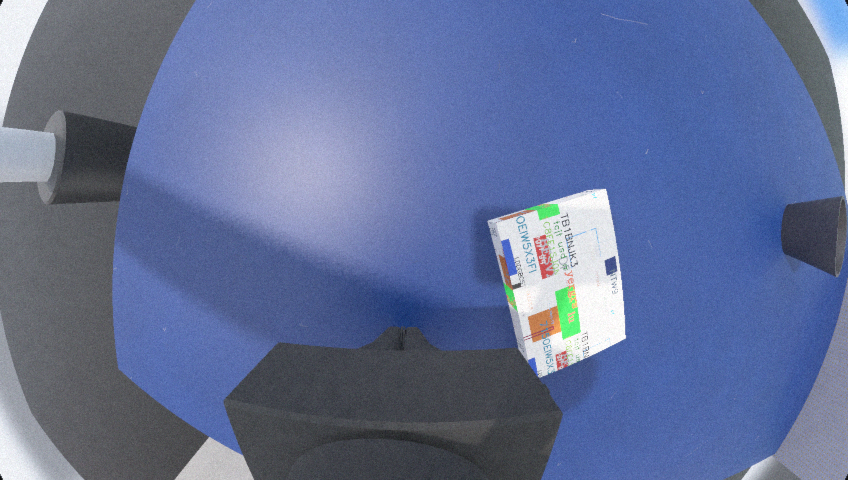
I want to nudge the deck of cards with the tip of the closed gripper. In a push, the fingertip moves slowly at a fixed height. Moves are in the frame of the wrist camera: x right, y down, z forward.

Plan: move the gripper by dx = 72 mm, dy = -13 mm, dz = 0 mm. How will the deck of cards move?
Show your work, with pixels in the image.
The push goes from [403, 337] to [543, 308].
In the image, it goes mostly right.
The center of mass is at [565, 285].
The push's line passes below the center of mass.
Pushing right, below the center of mass, turns it counterclockwise.
Answer: It slides, and turns counterclockwise by about 10° (seen from above).

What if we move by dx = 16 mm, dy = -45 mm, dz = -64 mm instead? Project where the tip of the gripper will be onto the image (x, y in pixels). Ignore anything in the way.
[447, 252]

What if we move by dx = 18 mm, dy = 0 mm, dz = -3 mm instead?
[439, 339]

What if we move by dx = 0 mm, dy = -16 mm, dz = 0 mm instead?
[403, 306]
